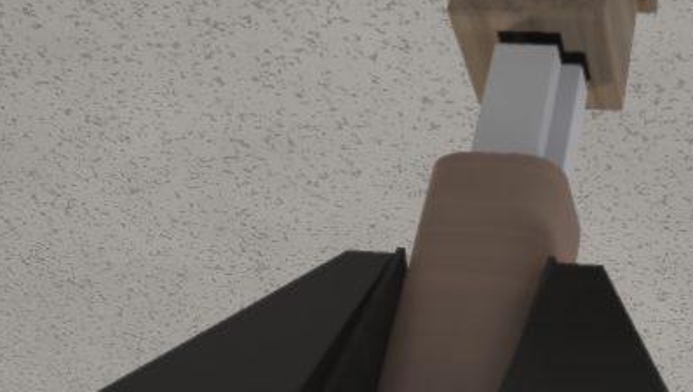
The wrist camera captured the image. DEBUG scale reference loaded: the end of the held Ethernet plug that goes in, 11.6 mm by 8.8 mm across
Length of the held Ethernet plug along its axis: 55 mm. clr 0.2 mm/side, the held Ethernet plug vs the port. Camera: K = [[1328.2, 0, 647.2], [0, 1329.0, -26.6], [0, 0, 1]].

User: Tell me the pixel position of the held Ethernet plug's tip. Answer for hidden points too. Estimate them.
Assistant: [534, 75]
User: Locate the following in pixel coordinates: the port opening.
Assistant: [537, 64]
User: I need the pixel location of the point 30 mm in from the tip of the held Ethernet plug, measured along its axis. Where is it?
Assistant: [481, 335]
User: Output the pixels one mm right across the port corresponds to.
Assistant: 9.2
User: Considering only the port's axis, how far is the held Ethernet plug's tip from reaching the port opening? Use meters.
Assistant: 0.0015 m
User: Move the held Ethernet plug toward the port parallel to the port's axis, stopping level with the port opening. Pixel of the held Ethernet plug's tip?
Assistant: [537, 64]
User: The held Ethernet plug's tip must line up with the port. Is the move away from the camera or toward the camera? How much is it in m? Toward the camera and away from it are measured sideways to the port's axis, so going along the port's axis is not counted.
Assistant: away, 0.0001 m
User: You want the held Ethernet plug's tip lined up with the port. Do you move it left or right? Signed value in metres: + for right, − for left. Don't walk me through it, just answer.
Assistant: 0.0000
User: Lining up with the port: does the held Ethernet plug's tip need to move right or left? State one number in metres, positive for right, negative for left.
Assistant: 0.0000
